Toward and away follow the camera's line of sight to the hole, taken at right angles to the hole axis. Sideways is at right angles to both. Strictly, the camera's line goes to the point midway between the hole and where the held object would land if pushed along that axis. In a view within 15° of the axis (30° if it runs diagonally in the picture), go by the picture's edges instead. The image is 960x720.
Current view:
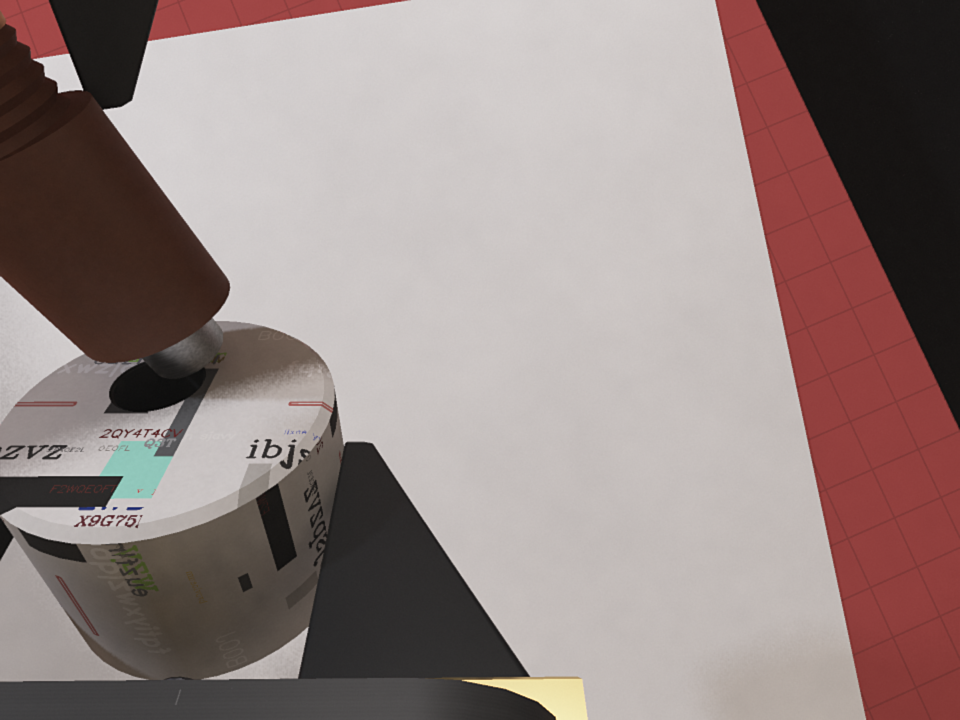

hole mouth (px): (158, 382)
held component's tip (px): (190, 351)
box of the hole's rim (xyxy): [112, 357, 202, 409]
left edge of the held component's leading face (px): (158, 371)
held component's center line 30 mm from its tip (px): (67, 215)
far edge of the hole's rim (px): (151, 360)
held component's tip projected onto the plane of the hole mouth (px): (194, 361)
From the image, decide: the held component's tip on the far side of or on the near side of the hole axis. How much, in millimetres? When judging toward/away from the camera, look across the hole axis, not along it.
far side, 3 mm
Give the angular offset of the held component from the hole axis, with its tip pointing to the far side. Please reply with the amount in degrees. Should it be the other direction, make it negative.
1
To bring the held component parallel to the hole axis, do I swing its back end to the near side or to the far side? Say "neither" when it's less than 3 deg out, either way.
neither
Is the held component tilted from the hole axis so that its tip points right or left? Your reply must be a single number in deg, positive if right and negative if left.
19
